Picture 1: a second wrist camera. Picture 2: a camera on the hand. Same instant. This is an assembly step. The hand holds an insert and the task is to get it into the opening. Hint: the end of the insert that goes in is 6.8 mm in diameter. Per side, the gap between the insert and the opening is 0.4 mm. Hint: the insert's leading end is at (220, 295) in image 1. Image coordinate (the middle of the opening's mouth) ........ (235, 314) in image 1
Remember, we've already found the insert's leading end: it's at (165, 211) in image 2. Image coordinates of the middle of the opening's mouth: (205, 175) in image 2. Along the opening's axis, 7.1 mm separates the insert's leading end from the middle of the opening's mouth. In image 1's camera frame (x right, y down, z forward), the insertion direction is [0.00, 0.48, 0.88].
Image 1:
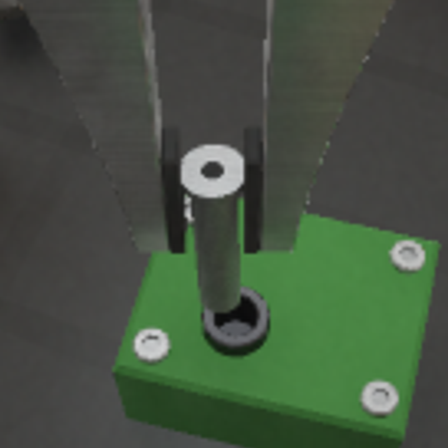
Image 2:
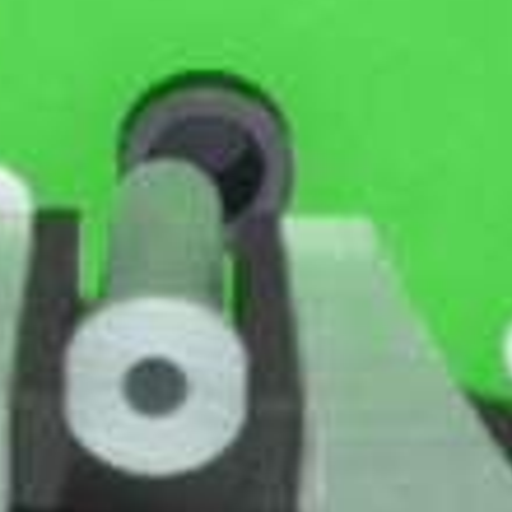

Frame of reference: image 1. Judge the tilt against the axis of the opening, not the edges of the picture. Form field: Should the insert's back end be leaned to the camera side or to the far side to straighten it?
The back end should be leaned 5° to the camera side.
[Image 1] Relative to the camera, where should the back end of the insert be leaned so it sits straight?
Toward the camera
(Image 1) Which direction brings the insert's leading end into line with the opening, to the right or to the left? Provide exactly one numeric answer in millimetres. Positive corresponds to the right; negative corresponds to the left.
2.5
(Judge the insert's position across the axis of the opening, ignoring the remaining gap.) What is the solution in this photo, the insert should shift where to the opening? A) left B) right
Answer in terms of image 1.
B
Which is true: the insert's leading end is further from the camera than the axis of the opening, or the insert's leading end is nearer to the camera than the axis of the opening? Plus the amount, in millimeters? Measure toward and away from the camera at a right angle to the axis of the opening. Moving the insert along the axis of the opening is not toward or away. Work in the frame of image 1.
0.2 mm further
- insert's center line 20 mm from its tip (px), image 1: (215, 222)
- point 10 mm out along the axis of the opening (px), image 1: (235, 287)
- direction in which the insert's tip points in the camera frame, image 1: [0.02, 0.56, 0.83]
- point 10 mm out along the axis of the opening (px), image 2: (208, 231)
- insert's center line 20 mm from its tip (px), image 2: (159, 311)
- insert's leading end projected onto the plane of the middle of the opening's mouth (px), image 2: (165, 172)
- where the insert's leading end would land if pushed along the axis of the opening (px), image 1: (220, 314)
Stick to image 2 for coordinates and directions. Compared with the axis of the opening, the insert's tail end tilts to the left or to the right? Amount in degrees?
1 deg left
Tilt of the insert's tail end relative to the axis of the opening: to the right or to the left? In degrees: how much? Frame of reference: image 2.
1 deg left
